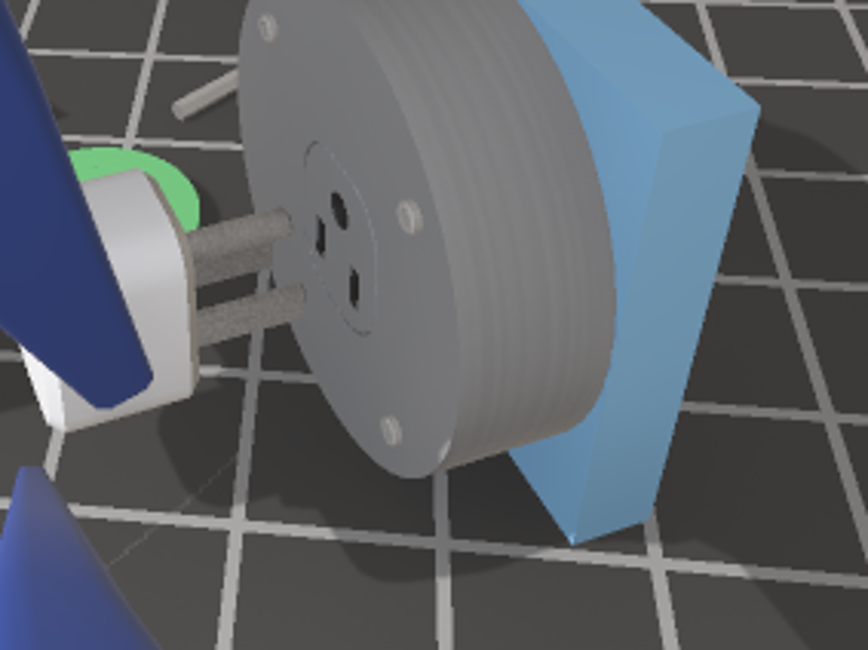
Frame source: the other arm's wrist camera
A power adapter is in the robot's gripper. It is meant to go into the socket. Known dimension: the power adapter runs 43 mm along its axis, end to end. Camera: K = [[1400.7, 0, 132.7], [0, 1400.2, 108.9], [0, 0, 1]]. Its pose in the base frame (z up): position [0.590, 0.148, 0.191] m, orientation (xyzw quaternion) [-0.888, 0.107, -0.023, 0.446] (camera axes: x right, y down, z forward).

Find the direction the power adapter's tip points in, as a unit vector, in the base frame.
[0.99, 0.10, 0.00]
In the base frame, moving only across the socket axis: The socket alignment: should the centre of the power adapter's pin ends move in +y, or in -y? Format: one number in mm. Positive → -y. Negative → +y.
0.8
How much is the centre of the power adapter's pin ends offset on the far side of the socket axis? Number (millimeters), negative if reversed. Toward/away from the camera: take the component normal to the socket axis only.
0.7
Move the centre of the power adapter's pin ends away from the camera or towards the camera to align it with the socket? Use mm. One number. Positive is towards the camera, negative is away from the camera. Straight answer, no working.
0.7
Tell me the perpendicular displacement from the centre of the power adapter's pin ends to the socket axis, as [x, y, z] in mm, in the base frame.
[0.1, -0.8, 0.2]
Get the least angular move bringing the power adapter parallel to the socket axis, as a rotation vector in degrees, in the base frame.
[0, 0, 0]
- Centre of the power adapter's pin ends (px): (287, 249)
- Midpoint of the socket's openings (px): (338, 238)
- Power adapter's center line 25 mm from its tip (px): (136, 290)
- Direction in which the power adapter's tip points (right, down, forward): [0.95, -0.23, 0.22]
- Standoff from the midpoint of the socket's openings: 8.3 mm
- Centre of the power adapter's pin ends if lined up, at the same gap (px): (289, 252)
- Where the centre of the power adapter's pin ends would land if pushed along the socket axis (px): (336, 236)
